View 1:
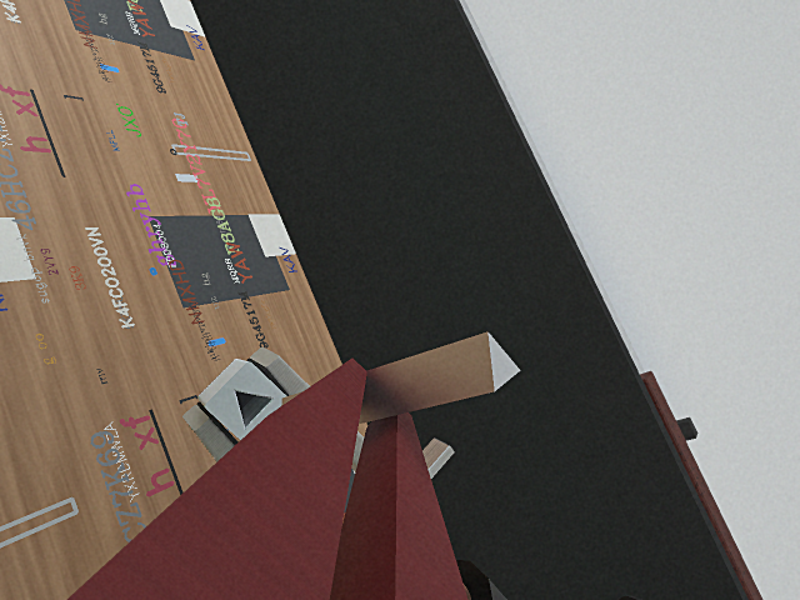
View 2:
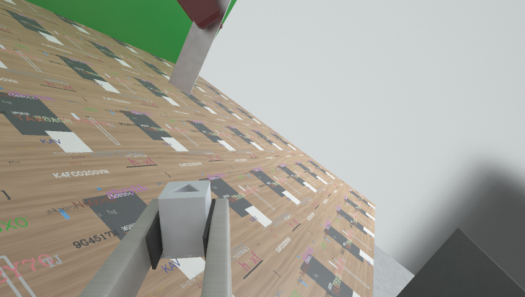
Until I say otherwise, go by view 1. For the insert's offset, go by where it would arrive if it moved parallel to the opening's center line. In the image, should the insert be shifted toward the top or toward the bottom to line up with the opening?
Toward the bottom

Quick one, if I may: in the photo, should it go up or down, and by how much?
Down, 1 mm

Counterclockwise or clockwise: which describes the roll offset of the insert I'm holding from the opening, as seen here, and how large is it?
Clockwise, 25°.

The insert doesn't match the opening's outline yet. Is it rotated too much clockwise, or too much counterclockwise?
It's rotated too much clockwise.

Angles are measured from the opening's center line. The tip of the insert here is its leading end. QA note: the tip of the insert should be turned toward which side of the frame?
Right

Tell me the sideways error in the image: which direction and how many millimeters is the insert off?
Right, 3 mm

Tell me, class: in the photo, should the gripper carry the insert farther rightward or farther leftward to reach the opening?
It should carry it farther leftward.

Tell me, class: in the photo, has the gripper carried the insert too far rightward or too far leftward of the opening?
It has carried it too far rightward.

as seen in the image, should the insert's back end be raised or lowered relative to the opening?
it should be lowered.
